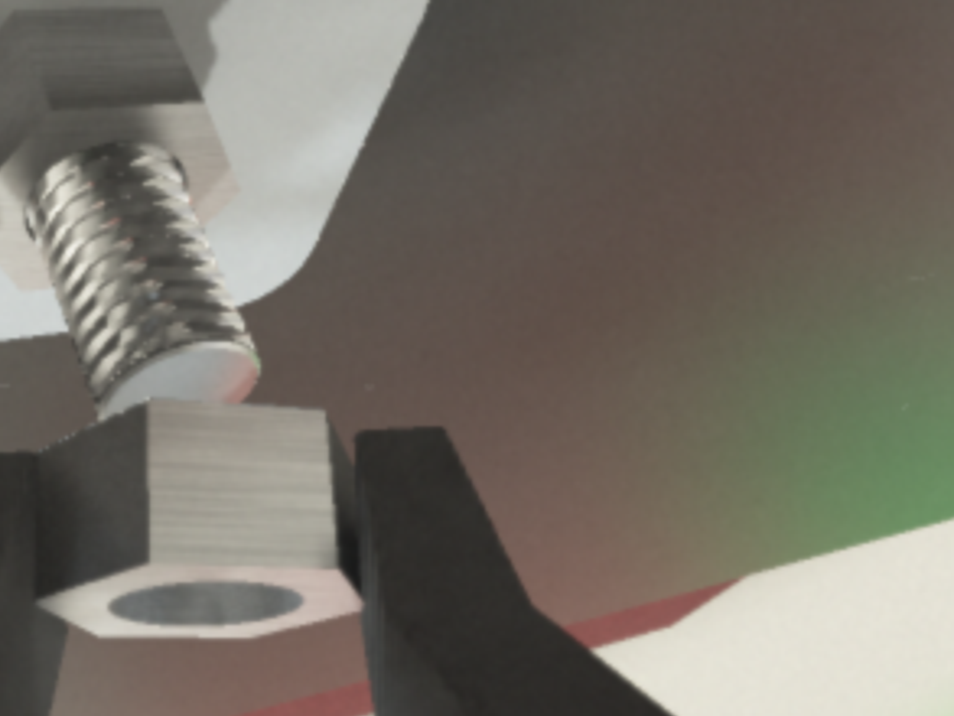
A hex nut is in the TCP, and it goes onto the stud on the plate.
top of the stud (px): (181, 396)
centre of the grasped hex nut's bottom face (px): (201, 457)
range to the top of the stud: 10.2 cm
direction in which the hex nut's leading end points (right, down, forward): [-0.04, -0.92, 0.39]
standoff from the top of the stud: 0.0051 m
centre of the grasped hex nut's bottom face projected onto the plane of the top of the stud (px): (183, 411)
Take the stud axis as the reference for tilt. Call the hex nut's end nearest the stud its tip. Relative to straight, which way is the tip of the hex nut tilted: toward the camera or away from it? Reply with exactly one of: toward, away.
toward
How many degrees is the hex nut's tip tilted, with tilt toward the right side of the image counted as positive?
18°
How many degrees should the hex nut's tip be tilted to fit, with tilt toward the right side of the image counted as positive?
-18°
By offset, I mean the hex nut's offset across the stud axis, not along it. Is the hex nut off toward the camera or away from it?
away
